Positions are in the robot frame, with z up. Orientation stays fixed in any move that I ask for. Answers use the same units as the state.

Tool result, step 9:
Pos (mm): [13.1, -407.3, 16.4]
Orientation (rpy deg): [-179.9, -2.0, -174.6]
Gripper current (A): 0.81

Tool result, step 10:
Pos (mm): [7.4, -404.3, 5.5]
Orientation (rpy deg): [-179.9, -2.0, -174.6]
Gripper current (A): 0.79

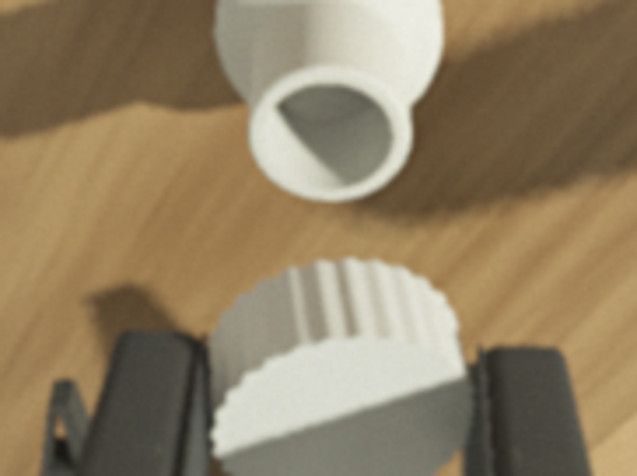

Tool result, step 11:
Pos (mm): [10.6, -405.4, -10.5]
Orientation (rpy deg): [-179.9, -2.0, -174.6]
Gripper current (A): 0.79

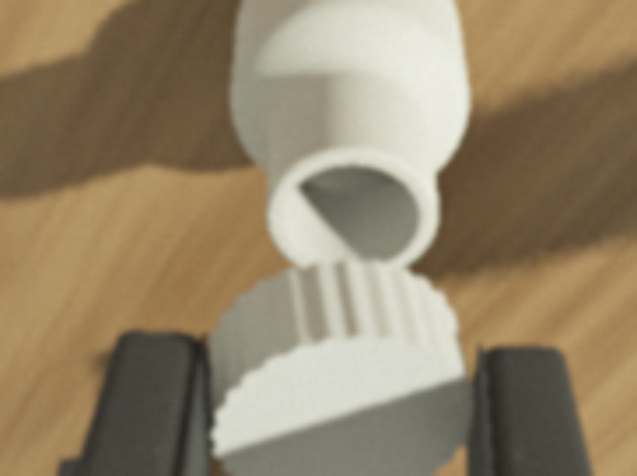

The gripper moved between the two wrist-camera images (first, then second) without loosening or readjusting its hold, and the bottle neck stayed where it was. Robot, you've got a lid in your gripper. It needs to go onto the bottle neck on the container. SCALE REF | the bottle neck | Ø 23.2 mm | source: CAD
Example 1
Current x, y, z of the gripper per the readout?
[10.6, -405.4, -10.5]
